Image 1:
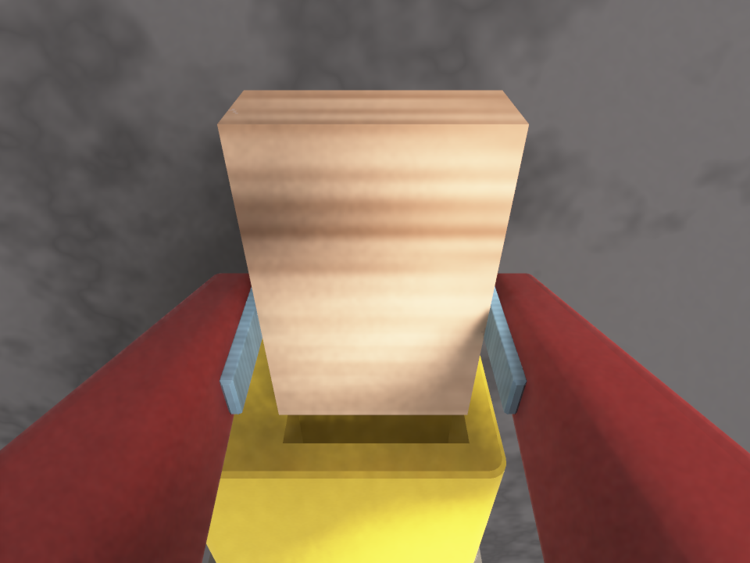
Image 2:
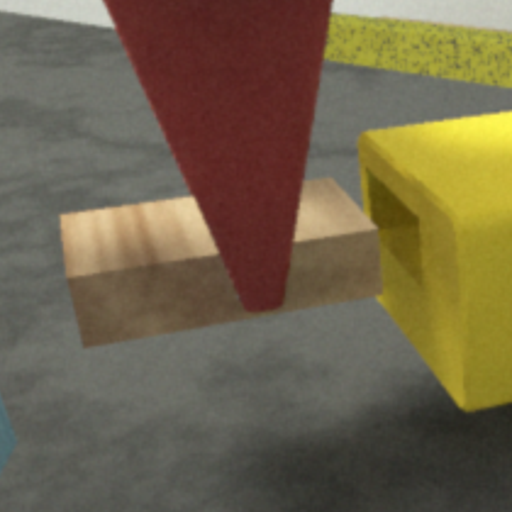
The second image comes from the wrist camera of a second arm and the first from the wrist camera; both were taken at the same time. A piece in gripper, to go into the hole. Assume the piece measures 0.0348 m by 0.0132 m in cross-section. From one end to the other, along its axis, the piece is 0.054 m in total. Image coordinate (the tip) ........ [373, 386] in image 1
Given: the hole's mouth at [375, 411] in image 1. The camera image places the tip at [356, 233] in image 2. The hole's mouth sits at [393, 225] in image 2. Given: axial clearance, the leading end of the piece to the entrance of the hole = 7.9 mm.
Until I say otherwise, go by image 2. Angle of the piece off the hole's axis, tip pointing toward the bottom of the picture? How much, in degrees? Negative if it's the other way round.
0

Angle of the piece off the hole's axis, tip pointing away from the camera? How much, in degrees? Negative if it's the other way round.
0

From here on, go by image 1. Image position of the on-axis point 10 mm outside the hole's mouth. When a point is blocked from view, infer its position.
[376, 379]

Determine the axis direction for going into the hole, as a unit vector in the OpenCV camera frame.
[0.00, 0.79, 0.61]

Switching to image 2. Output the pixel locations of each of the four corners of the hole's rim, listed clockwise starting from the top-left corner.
[365, 166], [418, 217], [423, 290], [371, 231]

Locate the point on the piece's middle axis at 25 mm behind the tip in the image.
[229, 253]

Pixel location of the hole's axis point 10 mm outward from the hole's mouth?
[345, 232]

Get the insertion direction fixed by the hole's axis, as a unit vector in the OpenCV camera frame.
[0.93, -0.20, 0.31]

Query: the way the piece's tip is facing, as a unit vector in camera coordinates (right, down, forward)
[0.93, -0.20, 0.31]

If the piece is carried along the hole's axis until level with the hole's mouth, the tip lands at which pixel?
[394, 226]

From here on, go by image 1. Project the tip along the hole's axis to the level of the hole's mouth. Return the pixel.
[373, 410]

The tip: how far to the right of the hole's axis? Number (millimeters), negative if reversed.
-1
